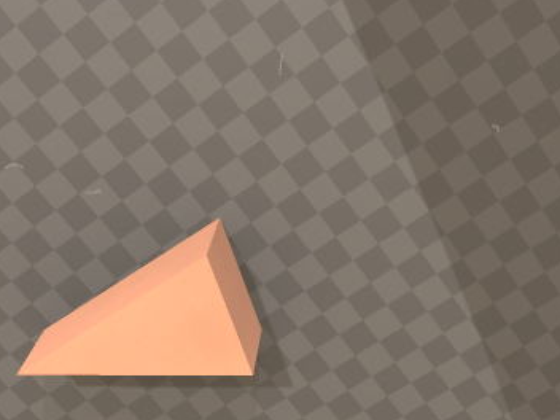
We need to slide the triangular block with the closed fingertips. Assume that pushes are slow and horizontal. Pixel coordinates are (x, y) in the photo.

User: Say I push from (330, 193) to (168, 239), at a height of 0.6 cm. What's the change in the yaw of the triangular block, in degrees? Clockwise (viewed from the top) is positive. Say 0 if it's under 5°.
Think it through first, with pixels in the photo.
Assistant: In the photo, it goes mostly left.
The center of mass is at (166, 314). Projected to the push's height, it's at (170, 302).
The push's line passes above the center of mass.
Pushing left, above the center of mass, turns it counterclockwise.
Answer: -35
